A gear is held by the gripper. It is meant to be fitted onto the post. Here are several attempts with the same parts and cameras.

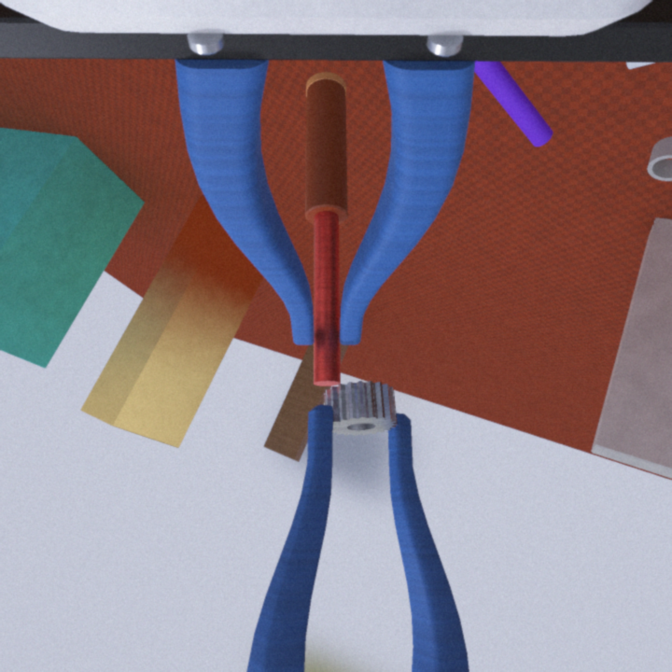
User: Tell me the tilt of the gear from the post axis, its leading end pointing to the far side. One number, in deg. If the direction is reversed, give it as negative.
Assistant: +9
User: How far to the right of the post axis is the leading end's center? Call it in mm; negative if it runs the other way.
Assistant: +11
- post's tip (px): x=327, y=383

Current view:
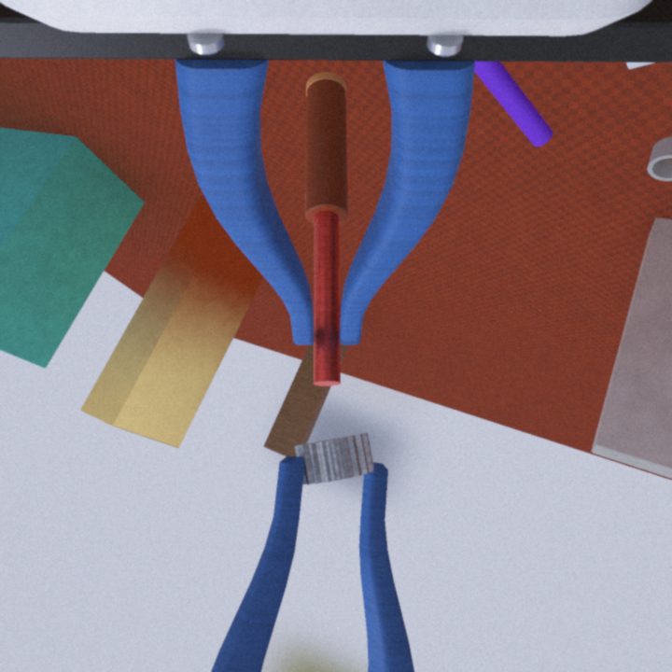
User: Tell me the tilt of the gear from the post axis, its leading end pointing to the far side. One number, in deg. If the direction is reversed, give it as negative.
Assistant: -5
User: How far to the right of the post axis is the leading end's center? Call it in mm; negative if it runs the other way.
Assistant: +1
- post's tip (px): x=327, y=383

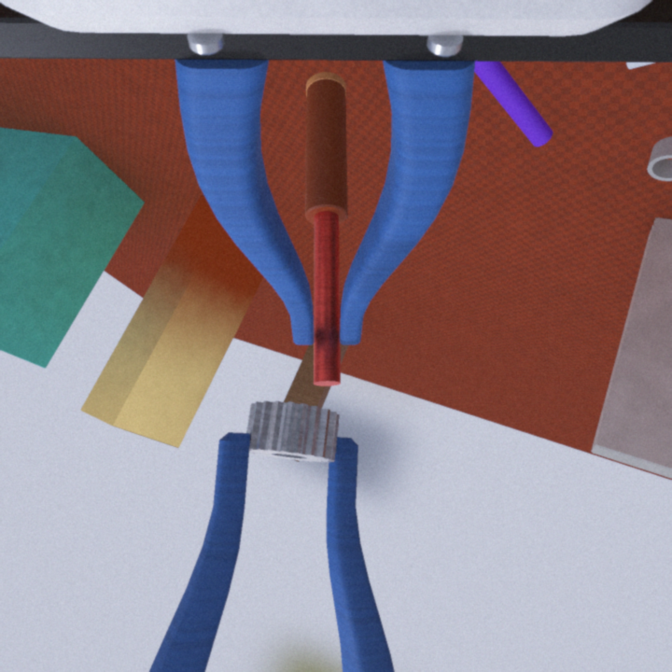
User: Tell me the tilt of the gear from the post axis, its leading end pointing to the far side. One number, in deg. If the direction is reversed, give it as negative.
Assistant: +2
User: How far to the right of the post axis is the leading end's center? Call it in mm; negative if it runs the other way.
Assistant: -9
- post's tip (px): x=327, y=383

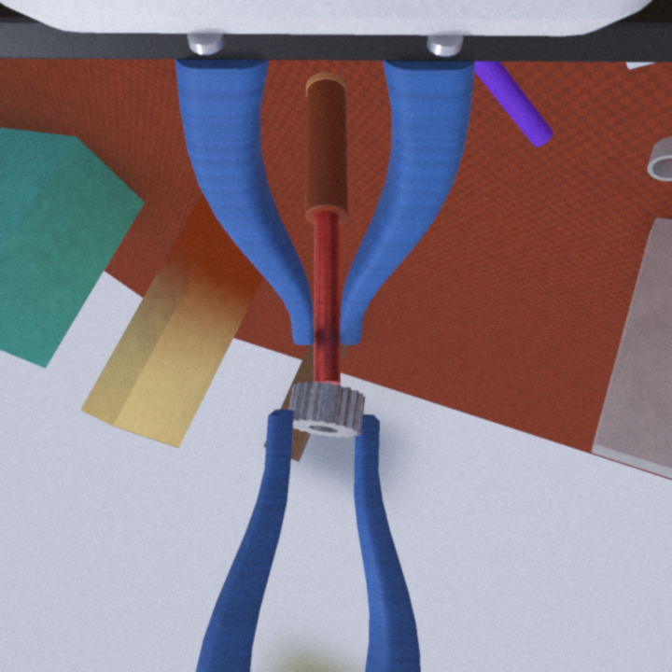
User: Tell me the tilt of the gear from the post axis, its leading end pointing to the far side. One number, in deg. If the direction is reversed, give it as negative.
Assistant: +5
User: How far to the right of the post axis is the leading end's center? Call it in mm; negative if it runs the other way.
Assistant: +1
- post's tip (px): x=327, y=383

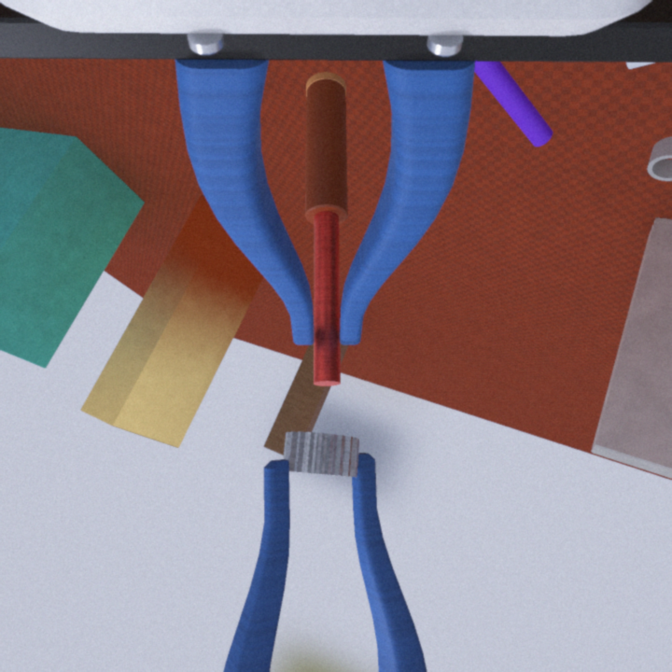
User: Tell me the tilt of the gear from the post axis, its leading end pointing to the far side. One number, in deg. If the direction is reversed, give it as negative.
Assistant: 0
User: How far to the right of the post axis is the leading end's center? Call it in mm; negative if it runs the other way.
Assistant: -1
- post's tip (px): x=327, y=383
